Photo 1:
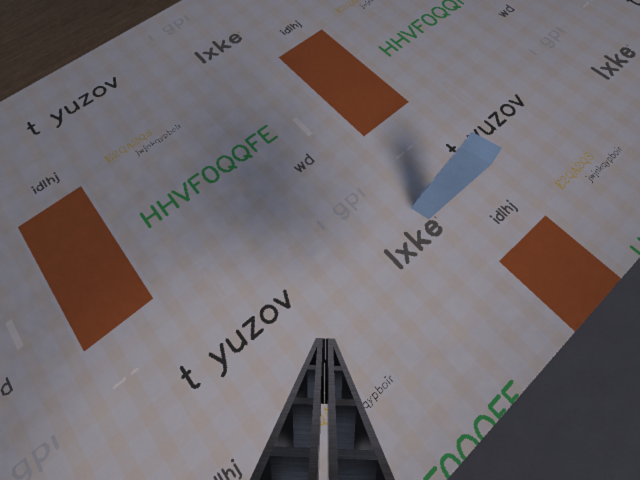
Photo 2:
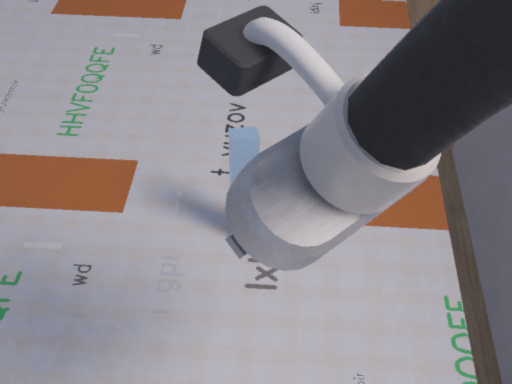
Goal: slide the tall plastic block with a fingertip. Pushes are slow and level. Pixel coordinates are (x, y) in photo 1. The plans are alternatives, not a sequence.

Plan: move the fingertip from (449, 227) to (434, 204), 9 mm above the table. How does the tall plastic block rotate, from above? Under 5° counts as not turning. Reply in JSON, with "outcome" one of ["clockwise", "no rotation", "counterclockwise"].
{"outcome": "counterclockwise"}

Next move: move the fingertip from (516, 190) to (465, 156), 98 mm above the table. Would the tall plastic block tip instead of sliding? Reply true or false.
true

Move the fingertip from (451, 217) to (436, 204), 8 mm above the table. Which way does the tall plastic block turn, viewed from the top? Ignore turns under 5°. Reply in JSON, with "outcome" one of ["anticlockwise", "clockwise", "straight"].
{"outcome": "anticlockwise"}
